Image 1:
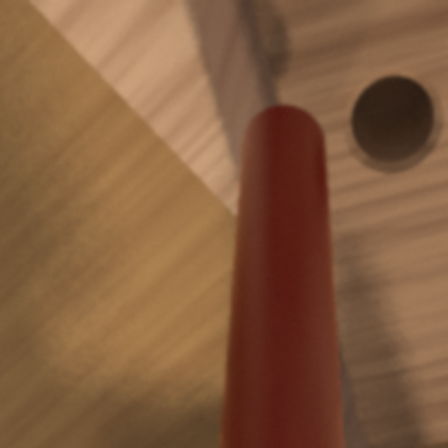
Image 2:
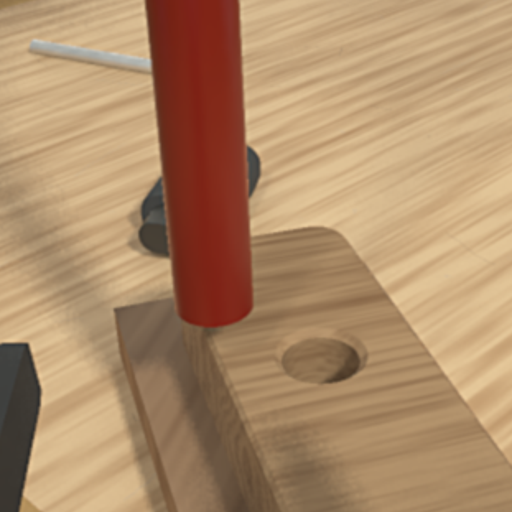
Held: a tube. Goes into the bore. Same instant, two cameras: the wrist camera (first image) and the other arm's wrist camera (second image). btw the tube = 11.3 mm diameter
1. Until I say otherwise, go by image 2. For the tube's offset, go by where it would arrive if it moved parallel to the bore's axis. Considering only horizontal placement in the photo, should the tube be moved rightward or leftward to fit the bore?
It should be moved rightward.

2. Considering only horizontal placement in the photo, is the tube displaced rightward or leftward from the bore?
It's displaced leftward.

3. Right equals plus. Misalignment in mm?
-15.2 mm
